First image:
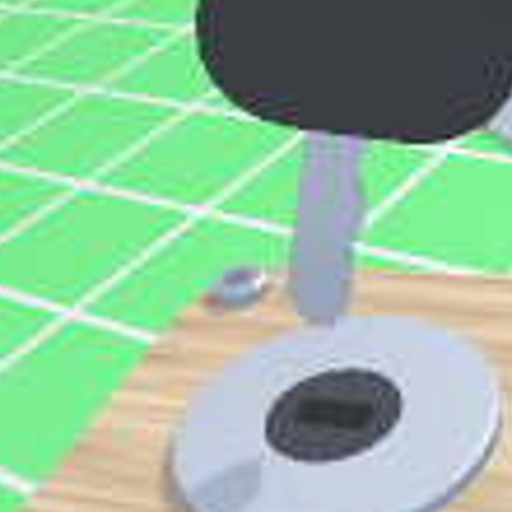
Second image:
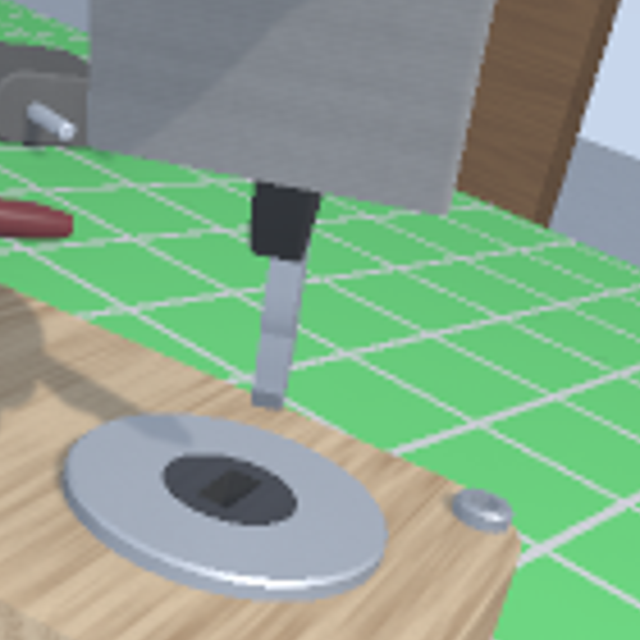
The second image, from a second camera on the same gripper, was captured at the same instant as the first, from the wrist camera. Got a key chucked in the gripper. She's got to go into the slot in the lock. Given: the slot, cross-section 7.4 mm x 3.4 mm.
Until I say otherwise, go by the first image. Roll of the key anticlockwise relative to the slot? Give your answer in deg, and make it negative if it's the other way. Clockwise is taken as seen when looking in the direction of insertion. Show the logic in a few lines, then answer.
Across its leading end, its midline runs from [310, 314] to [332, 318]
Matched to the slot, that would run from [311, 312] to [331, 320]
So it's rolled about 18° anticlockwise
Final answer: 18

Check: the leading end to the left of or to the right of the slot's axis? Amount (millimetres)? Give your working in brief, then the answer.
Leading end at [321, 316], slot at [333, 413]
Gap along the axis ≈ 9.7 mm
Pushed straight in, it lands at [344, 403]
Its miss has a component of 13.3 px to the right
Scale that way ≈ 11.13 px/mm
Offset = 13.3 / 11.13 = 1.2 mm
Final answer: 1.2 mm right

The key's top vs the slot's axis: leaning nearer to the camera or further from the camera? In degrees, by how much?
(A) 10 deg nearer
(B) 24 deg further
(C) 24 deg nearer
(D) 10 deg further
A
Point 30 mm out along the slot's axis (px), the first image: [255, 121]
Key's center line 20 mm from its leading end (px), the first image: [347, 127]
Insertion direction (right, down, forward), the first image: [0.20, 0.88, 0.42]
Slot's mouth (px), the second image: [230, 488]
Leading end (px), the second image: [268, 400]
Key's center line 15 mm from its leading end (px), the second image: [287, 265]
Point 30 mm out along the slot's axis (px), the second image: [313, 180]
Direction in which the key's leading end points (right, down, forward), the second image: [-0.12, 0.84, 0.53]
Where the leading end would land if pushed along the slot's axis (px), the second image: [242, 496]

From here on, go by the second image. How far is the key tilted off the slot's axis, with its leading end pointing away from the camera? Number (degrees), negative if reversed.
19

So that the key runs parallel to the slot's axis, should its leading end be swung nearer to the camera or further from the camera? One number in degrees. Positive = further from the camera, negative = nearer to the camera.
-19
